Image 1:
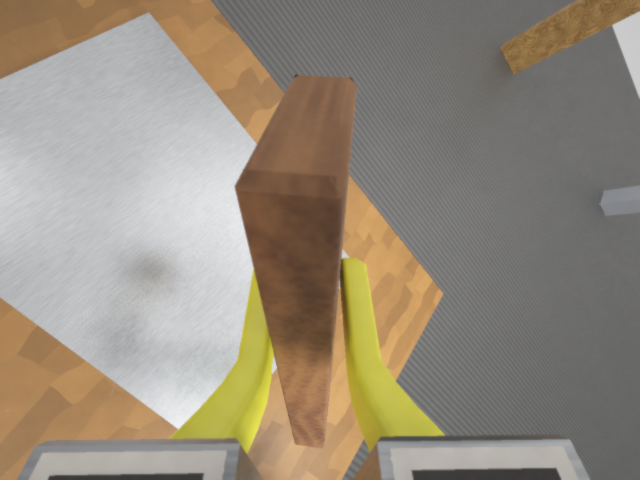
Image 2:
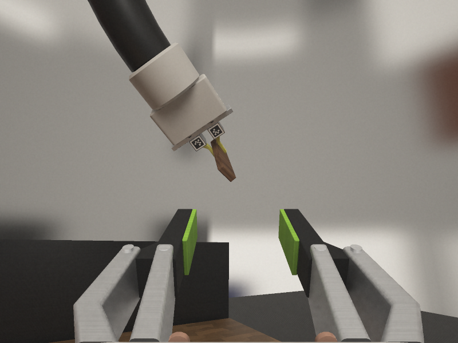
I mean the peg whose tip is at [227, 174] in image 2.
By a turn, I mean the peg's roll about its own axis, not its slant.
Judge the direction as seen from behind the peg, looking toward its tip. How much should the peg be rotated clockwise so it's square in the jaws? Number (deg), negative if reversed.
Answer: -8
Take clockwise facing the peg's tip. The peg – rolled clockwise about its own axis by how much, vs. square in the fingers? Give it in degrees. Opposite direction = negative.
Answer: -8
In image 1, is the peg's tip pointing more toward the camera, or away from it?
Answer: Away
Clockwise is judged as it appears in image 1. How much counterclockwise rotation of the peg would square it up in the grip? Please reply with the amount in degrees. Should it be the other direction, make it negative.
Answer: 8
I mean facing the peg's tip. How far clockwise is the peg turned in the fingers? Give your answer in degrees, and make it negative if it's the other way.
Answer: -8
